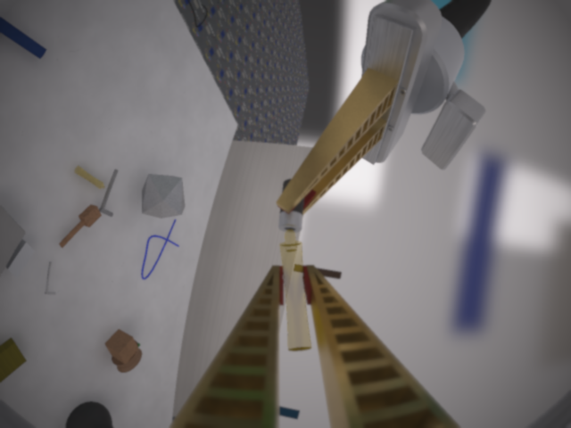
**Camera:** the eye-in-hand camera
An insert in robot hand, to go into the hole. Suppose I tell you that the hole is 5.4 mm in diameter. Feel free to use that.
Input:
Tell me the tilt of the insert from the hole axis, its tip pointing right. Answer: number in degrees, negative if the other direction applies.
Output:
-10

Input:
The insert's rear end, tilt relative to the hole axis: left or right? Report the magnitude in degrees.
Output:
10 degrees right

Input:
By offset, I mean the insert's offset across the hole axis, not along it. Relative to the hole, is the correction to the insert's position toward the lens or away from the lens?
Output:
Away from the lens

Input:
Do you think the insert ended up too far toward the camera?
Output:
Yes

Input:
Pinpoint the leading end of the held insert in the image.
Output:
(289, 230)

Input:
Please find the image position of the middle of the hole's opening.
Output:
(289, 229)

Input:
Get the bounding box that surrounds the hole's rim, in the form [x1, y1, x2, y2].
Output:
[284, 227, 295, 231]

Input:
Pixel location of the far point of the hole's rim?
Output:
(289, 231)

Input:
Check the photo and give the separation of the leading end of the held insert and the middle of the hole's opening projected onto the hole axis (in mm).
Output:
2.8

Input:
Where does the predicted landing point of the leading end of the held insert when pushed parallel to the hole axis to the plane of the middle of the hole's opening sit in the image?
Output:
(290, 224)

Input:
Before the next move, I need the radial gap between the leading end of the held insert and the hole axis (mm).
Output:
6.6
